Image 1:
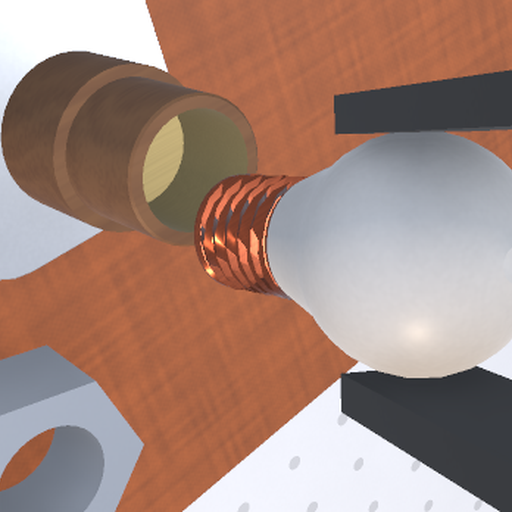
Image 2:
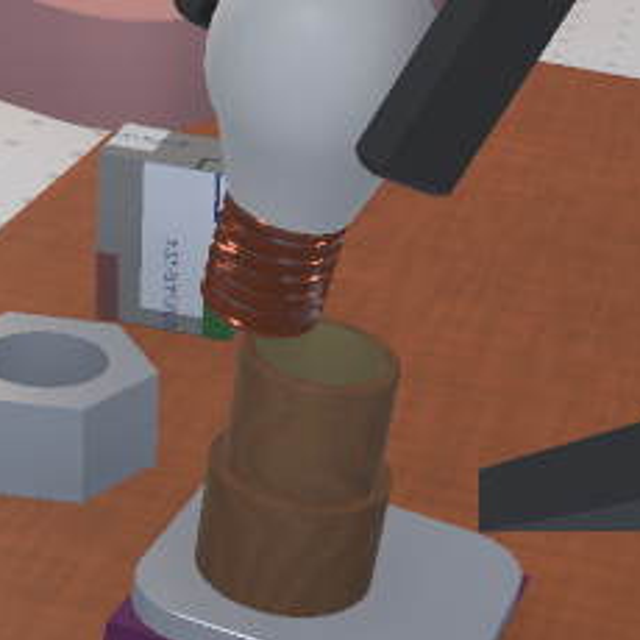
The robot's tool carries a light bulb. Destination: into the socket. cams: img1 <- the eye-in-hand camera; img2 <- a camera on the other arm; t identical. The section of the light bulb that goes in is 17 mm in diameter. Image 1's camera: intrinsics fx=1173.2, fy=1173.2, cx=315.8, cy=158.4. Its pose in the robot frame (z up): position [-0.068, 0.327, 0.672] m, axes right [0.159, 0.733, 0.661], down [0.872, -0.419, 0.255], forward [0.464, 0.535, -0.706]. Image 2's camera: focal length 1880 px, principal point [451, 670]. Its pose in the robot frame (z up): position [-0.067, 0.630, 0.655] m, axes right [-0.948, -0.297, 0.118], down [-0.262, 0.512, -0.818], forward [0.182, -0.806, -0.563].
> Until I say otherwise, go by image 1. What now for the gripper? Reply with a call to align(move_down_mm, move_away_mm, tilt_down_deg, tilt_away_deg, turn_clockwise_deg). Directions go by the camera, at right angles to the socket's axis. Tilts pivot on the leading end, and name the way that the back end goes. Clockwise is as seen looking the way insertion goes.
align(-6.1, -7.3, 9, 2, 0)

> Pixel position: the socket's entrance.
[197, 170]

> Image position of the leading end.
[238, 230]

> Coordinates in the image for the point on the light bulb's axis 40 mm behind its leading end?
[445, 256]

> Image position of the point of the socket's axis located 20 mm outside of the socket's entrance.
[284, 199]

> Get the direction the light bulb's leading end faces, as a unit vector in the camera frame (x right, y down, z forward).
[-0.66, -0.03, 0.75]

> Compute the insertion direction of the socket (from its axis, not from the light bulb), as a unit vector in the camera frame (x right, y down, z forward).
[-0.64, -0.18, 0.74]

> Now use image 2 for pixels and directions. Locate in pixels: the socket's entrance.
[321, 352]

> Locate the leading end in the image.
[259, 305]

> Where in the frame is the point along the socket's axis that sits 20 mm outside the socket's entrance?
[345, 216]

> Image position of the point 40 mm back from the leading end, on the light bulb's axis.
[335, 34]

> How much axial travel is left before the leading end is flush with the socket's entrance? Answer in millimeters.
4.5 mm

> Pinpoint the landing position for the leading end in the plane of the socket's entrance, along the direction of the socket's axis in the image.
[255, 334]

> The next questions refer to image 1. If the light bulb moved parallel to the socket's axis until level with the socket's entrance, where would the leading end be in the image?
[220, 223]

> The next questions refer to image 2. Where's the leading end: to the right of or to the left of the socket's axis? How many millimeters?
Left, 9.4 mm

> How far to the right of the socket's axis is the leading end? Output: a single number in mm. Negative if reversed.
-9.4
